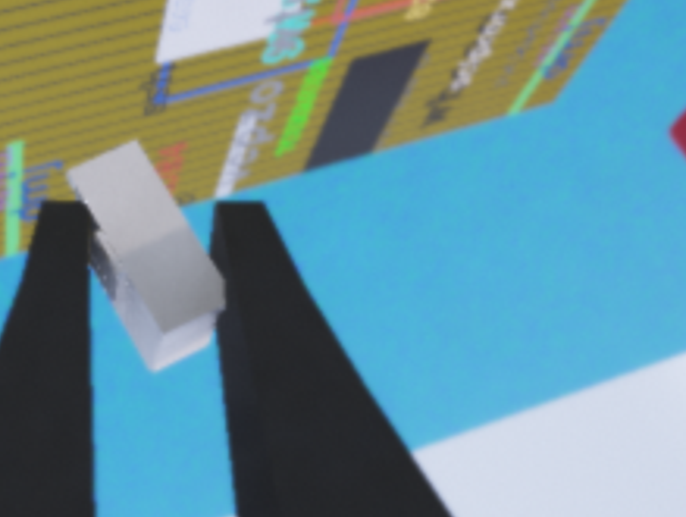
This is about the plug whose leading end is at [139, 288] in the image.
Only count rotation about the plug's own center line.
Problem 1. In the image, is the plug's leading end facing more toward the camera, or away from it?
away
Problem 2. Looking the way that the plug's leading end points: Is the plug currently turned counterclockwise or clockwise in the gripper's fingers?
counterclockwise
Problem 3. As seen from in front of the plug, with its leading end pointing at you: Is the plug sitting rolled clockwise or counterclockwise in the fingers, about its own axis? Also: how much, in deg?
clockwise, 27 degrees
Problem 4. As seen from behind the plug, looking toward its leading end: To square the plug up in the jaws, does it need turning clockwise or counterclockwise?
clockwise
